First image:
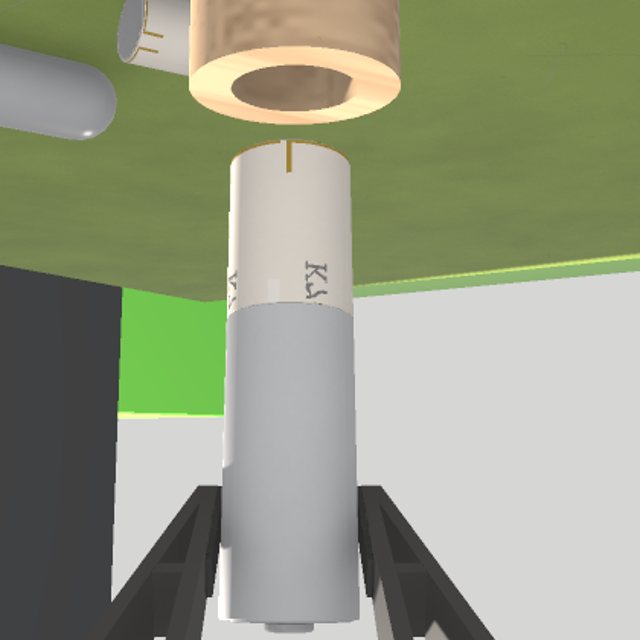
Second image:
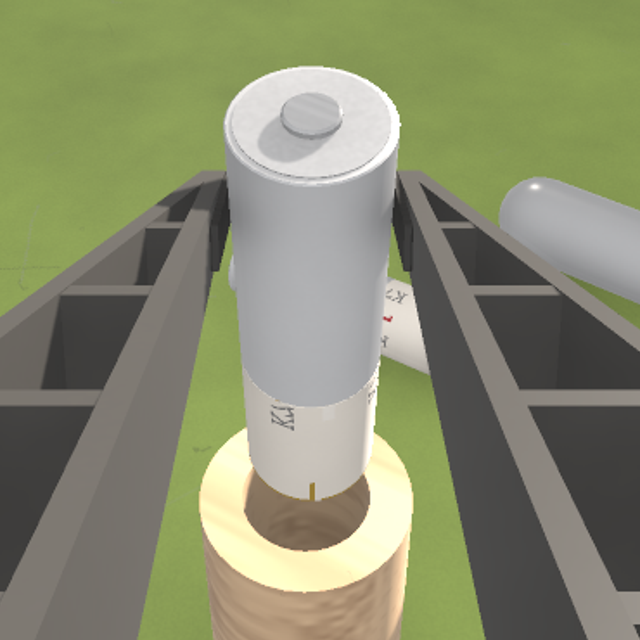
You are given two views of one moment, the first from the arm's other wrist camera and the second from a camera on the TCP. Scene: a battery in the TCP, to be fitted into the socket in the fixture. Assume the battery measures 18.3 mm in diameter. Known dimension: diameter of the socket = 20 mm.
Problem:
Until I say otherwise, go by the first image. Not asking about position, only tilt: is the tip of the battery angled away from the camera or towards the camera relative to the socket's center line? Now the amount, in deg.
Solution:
9° away

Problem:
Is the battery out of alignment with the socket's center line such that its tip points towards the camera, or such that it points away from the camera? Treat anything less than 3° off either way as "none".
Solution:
Away

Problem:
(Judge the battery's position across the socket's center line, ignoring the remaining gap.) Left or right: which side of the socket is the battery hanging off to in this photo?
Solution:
left

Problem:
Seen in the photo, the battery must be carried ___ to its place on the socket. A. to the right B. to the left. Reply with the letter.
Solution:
A
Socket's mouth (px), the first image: (294, 89)
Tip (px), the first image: (290, 164)
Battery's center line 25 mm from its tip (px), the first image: (290, 321)
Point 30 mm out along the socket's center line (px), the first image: (294, 278)
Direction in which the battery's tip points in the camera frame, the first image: [0.00, -0.94, 0.35]
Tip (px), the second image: (310, 445)
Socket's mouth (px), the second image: (306, 494)
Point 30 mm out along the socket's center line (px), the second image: (305, 360)
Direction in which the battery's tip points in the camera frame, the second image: [0.00, 0.69, 0.72]
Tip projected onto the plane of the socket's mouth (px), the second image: (310, 495)
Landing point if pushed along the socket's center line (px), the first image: (290, 89)
